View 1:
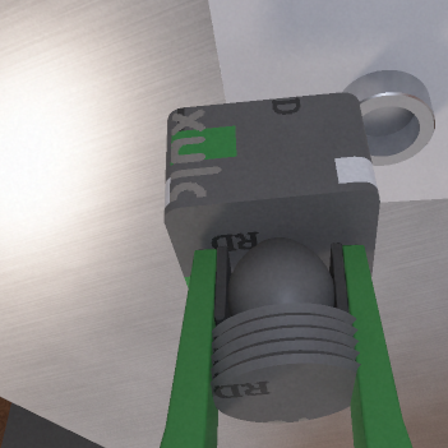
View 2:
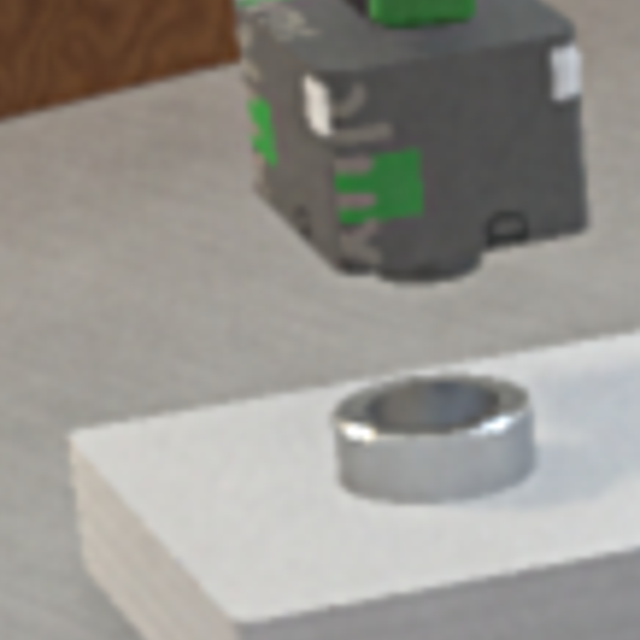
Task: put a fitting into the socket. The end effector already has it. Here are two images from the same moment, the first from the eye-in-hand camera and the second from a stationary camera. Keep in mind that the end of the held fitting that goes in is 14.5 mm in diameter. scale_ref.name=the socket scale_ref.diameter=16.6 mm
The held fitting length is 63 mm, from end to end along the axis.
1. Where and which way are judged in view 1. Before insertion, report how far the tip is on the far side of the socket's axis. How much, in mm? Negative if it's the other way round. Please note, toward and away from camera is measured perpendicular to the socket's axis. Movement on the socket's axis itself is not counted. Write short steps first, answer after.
View 1: tip at x=266, y=133, socket at x=386, y=132
View 2: tip at x=426, y=265, socket at x=431, y=404
Let g be the gap along the axis, d the offset away from view 1's camera, and s the offset to the right in view 1
s ≈ -28.0 mm
In view 1 it looks -5.2 mm out along the axis: 0.7 g + 0.71 d + 0.09 s = -5.2
In view 2 it looks 17.3 mm out along the axis: 0.95 g - 0.11 d - 0.29 s = 17.3
Solving: g = 8.3 mm, d = -11.9 mm
Answer: -11.9
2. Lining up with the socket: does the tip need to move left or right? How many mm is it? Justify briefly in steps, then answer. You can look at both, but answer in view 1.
Tip at x=266, y=133, socket at x=386, y=132
Gap along the axis ≈ 8.3 mm
Pushed straight in, it lands at x=266, y=109
Its miss has a component of 116.9 px left
Scale that way ≈ 4.17 px/mm
Offset = 116.9 / 4.17 = 28.0 mm
Answer: right, 28.0 mm
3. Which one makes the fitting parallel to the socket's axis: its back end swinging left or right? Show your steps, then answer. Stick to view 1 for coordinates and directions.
Tip at x=266, y=133
50 mm back along its center line: x=284, y=329
If it were straight, that would be at x=269, y=327
The difference has a component of 13.6 px right
At about 5.49 px/mm, that's 13.6 / 5.49 = 2.5 mm
Its back end leans asin(2.5 / 50) = 3° that way, so its tip points left
Answer: left
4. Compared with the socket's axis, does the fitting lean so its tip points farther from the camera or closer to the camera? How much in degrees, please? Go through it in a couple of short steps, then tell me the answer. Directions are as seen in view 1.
If it were straight, the fitting would be seen about 43° from end-on
It's seen about 44° from end-on
Its back end leans 44 - 43 = 1° farther from the camera, so its tip points closer to the camera
Answer: closer, 1°
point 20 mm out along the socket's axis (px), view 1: x=396, y=193
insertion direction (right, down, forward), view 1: [-0.04, -0.82, 0.57]
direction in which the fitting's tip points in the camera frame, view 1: [-0.09, -0.83, 0.55]
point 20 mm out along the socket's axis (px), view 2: x=417, y=243
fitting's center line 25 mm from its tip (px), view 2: x=408, y=73
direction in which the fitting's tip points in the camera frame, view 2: [0.05, 0.89, 0.46]
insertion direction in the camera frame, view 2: [0.05, 0.91, 0.41]
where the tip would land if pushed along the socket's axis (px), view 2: x=432, y=329
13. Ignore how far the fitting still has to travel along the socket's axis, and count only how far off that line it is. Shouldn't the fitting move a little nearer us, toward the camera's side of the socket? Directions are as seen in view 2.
Yes
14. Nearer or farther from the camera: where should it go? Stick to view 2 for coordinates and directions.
nearer
